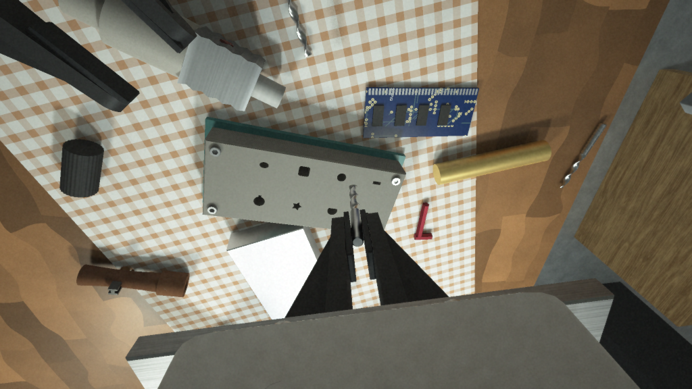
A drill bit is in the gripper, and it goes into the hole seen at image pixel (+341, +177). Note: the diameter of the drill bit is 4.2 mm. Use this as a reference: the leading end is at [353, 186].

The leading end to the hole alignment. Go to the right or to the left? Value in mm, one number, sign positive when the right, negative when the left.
-4.8
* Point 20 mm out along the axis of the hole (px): [346, 195]
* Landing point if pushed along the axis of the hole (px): [345, 162]
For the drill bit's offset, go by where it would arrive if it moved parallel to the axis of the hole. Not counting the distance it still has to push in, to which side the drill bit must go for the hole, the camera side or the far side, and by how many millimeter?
To the far side, 9.1 mm.
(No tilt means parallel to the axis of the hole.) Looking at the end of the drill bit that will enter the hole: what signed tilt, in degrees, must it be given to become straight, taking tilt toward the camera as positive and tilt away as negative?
11°
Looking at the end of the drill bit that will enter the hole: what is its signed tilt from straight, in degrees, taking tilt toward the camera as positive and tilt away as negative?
-11°
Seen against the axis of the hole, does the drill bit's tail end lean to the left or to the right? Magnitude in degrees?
5° left
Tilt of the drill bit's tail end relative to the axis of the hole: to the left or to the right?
Left
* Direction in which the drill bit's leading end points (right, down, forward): [-0.02, -0.39, 0.92]
